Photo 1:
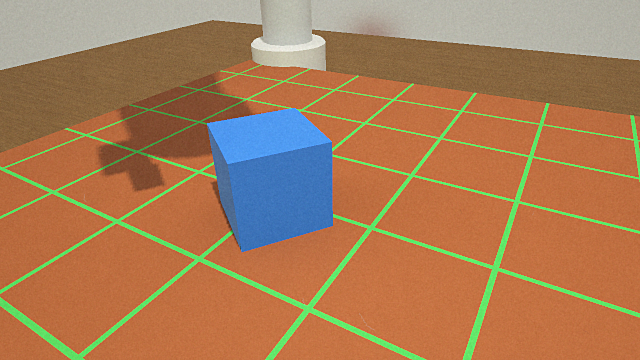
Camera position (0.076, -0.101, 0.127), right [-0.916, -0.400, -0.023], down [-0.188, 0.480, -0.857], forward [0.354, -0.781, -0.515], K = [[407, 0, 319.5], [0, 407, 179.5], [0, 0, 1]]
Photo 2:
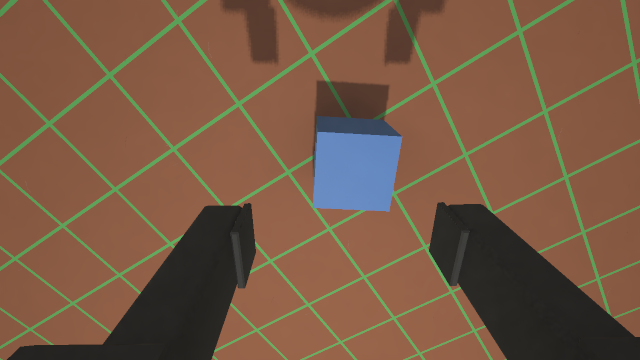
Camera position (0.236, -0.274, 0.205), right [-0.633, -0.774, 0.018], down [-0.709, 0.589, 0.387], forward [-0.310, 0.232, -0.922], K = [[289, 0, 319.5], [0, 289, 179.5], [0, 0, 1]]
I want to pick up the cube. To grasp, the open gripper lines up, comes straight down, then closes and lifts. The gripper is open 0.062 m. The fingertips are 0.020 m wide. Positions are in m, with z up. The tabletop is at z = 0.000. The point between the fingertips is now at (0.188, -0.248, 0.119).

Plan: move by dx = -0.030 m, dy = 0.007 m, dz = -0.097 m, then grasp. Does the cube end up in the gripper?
Yes.

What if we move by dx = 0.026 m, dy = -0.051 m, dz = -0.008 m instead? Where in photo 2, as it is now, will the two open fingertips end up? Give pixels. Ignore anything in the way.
(319, 64) and (522, 65)

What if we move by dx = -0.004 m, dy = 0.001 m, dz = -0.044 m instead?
(276, 185) and (402, 185)

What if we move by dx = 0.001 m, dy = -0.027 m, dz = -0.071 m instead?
(312, 130) and (424, 130)

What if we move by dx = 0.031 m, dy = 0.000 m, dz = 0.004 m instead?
(178, 167) and (385, 167)

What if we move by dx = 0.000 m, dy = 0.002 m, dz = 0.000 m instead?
(250, 231) and (427, 230)

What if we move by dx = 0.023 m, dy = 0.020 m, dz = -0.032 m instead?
(197, 178) and (339, 177)
